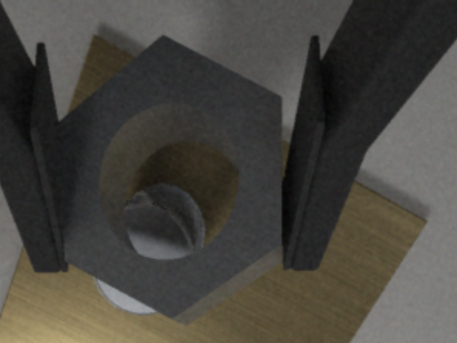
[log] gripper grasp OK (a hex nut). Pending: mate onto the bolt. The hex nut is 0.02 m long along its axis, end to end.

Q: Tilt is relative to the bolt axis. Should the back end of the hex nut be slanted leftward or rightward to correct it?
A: It should be slanted rightward.
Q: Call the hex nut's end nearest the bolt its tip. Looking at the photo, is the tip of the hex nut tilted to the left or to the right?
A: To the right.
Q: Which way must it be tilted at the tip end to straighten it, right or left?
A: left
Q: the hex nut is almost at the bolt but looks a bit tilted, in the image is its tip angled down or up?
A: its tip is angled down.
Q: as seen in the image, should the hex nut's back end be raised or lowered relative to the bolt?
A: it should be lowered.
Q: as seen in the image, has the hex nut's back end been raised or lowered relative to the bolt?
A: it's been raised.
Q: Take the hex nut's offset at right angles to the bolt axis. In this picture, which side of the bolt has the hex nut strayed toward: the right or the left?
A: It has strayed toward the right.
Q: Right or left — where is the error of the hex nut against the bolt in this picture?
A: Right
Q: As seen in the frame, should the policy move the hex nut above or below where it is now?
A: Below
